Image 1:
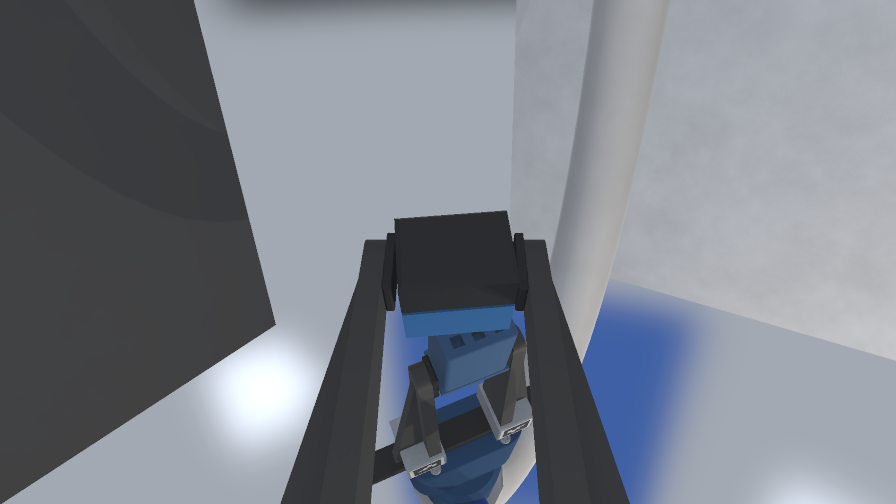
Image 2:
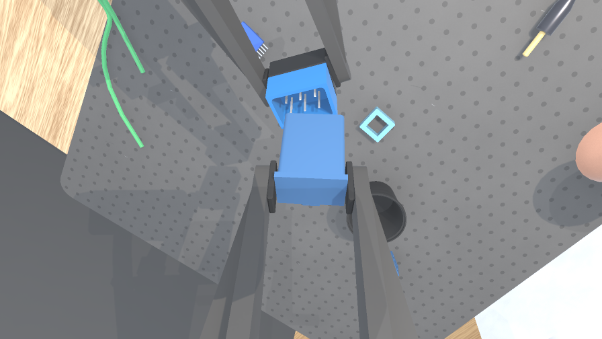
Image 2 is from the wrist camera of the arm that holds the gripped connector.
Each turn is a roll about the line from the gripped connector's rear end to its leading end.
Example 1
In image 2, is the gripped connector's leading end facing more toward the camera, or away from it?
Away
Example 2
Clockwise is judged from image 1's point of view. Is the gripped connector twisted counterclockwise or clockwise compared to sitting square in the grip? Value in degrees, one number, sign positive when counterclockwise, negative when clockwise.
0
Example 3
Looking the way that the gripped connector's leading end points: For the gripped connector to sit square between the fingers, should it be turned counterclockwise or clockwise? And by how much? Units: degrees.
0°
